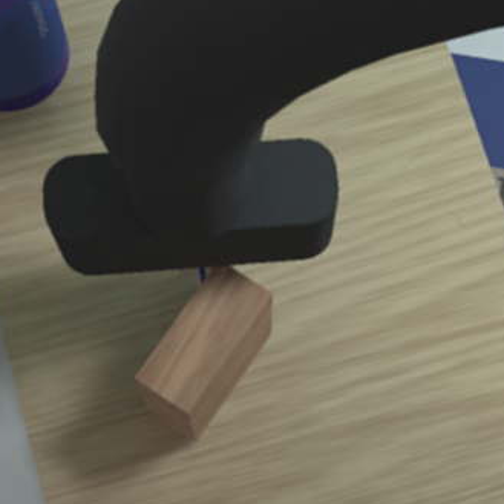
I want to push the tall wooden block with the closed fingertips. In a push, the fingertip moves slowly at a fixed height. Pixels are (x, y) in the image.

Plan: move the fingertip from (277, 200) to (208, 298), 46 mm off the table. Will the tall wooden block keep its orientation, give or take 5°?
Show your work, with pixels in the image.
In the image, it goes mostly down.
The center of mass is at (207, 354). Projected to the push's height, it's at (206, 348).
The push's line passes left of the center of mass.
Pushing down, left of the center of mass, turns it counterclockwise.
Answer: No.
